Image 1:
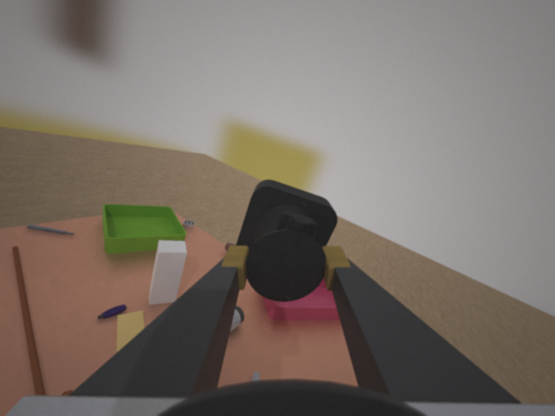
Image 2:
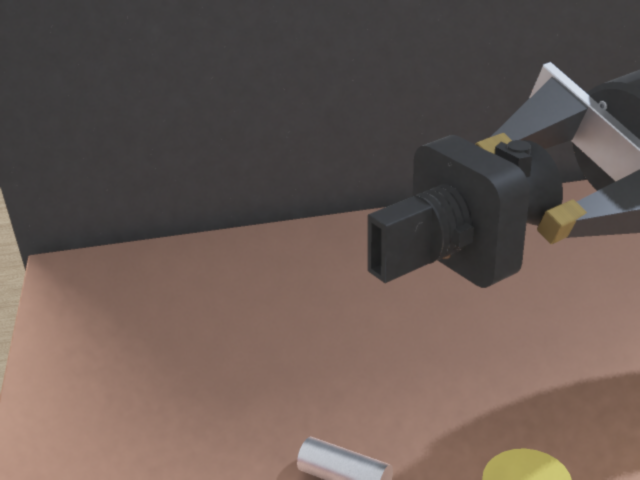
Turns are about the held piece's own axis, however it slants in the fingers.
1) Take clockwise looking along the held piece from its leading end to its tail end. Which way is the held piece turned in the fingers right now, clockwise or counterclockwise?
Counterclockwise

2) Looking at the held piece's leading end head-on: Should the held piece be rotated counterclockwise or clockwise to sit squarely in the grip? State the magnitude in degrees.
20° clockwise

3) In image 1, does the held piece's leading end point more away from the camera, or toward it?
Away
